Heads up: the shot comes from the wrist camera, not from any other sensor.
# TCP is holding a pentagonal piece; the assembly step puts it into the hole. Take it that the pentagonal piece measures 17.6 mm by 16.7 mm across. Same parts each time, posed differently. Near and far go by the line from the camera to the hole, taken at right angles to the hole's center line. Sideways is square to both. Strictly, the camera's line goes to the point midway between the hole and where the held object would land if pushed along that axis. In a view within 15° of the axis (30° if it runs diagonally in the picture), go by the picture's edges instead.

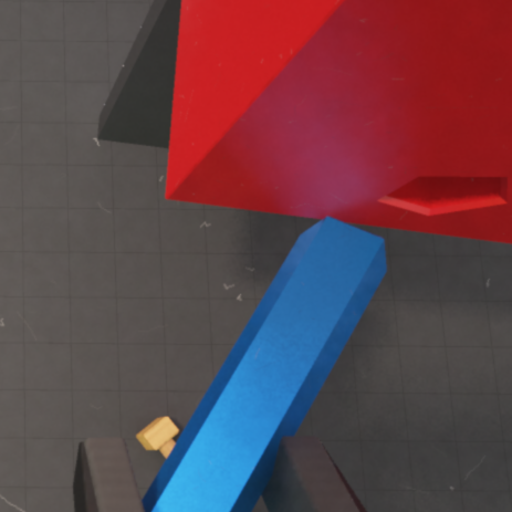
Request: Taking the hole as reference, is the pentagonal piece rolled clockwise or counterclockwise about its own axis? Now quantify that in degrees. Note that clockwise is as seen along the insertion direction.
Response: 0°
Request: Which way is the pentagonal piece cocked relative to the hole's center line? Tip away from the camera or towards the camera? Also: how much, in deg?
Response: 17° away
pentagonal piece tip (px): (347, 243)
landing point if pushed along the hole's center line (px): (347, 227)

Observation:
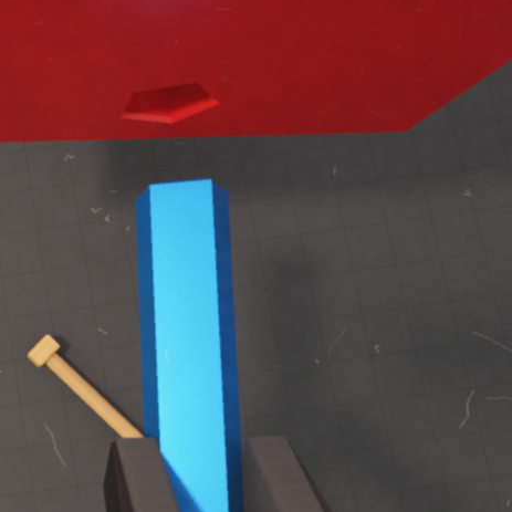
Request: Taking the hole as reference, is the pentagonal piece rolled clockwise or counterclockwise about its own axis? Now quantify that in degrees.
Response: 3° clockwise
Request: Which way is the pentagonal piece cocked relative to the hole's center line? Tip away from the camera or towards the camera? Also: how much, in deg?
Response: 2° towards
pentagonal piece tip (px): (180, 190)
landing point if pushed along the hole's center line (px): (175, 94)

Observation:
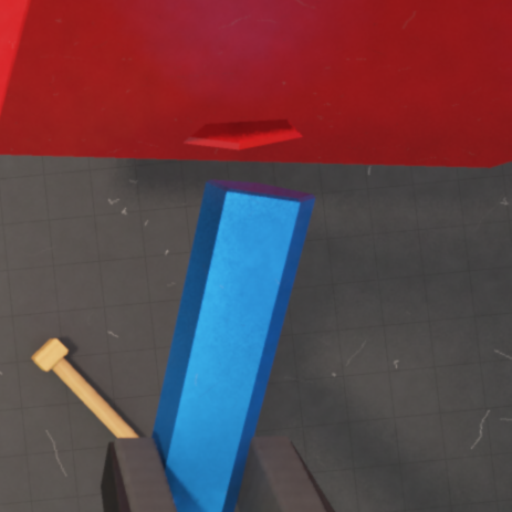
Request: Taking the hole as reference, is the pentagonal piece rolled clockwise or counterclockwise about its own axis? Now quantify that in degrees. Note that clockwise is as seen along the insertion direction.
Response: 0°
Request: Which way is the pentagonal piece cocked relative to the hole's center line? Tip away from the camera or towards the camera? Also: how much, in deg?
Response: 17° towards
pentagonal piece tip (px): (261, 188)
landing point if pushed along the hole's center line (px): (262, 122)

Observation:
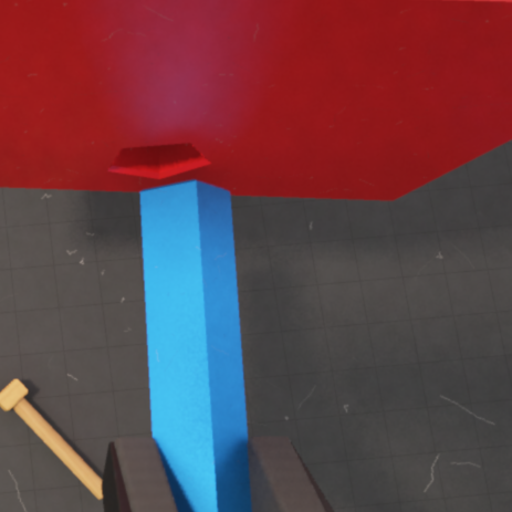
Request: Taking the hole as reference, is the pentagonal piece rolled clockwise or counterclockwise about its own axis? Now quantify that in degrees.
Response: 18° counterclockwise
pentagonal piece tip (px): (180, 193)
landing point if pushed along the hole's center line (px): (179, 166)

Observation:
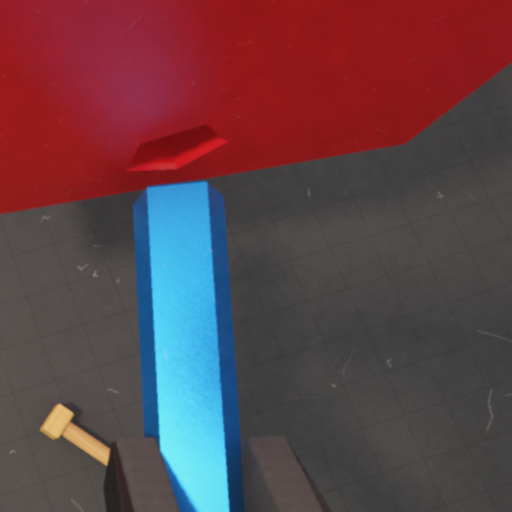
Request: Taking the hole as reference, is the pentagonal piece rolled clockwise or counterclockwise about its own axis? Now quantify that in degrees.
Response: 1° clockwise
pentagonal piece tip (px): (177, 193)
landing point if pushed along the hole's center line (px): (168, 160)
